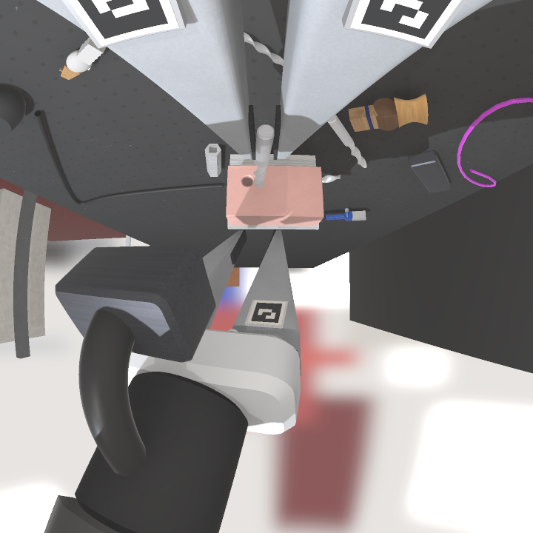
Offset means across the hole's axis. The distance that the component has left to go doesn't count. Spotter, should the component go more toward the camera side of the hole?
No

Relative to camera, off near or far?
Near

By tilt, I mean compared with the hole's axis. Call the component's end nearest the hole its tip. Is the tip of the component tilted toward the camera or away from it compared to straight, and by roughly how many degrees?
Away from the camera, 6°

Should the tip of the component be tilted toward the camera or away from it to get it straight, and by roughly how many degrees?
Toward the camera, 6°

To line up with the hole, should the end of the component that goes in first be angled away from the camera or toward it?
toward

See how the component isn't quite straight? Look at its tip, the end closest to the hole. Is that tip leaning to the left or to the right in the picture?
Left

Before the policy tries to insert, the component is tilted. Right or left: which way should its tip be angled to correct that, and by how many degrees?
Right, 2 degrees

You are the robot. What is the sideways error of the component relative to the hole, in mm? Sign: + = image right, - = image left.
+7.8 mm

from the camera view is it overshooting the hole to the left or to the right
to the right

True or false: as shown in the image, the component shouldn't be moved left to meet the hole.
False
